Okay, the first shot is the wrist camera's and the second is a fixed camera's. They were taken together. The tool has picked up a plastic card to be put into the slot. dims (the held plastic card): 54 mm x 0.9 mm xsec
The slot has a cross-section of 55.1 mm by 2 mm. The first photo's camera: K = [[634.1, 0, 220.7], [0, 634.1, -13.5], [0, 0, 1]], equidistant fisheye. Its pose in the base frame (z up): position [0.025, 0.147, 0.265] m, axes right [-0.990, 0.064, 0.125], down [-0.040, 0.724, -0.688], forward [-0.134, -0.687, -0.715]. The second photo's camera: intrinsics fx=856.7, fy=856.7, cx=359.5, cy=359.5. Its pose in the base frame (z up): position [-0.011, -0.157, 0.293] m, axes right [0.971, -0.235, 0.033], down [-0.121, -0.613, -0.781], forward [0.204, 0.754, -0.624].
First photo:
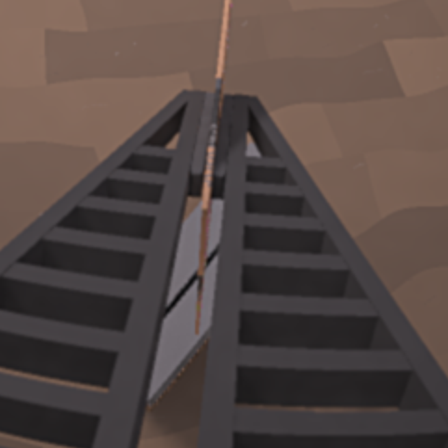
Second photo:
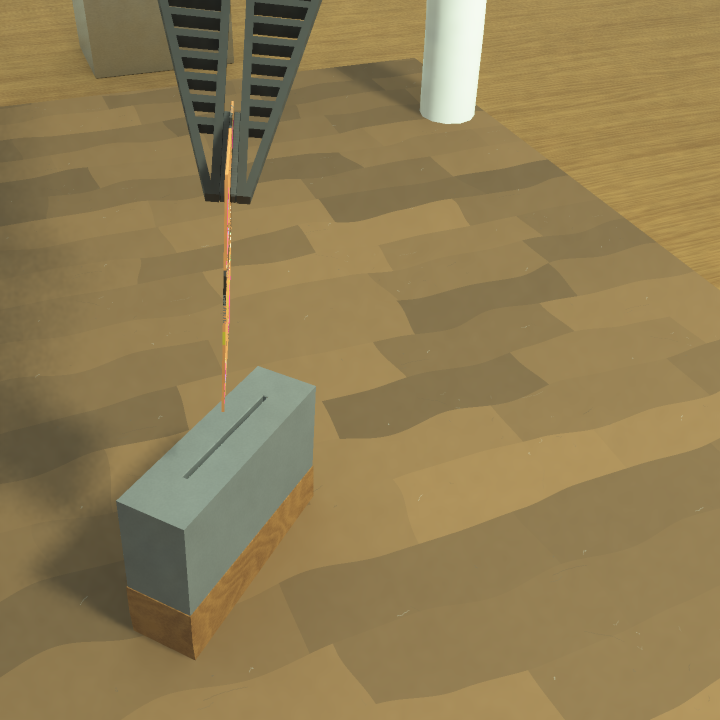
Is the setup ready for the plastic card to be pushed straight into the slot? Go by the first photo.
No. Tilt the plastic card's rear end 2° right and 2° towards the camera, pivoting on its tip. Twist it 31° clockwise, as seen from its rear end. Then push it straight in.
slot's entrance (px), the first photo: (200, 270)
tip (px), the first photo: (206, 241)
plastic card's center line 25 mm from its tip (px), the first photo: (209, 205)
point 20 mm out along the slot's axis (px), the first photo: (204, 253)
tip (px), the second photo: (225, 362)
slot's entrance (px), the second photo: (227, 434)
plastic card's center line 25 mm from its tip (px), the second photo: (226, 304)
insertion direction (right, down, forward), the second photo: [-0.06, 0.82, 0.57]
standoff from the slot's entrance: 33 mm
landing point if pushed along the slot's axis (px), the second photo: (227, 433)
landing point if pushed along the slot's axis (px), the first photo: (200, 271)
